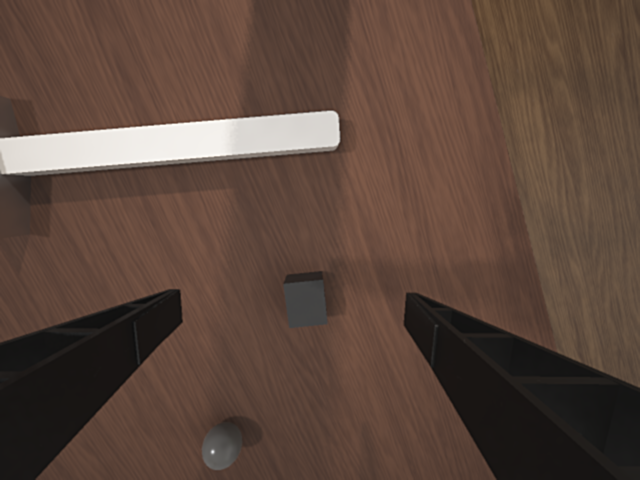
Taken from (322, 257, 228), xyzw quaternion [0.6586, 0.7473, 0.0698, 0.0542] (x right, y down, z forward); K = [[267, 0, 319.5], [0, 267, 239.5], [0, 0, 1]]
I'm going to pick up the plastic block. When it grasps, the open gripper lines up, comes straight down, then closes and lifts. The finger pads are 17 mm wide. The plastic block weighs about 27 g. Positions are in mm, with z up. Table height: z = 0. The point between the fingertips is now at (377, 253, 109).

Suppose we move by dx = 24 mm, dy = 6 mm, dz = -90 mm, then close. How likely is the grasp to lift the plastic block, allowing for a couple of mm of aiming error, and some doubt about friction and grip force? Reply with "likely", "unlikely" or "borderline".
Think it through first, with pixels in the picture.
Open fingertips: (242, 287) and (370, 289)
Their height above the table: 19 mm
Way in: clear.
The fingers overlap it by 6 mm from their tips.
Width at the pads: 32 mm
Once gripped, the pads press on it head-on.
Weight: about 27 g
Center of mass: (306, 298), 12 mm horizontally from the middle of where it's gripped
The pads can hold that.
Answer: likely
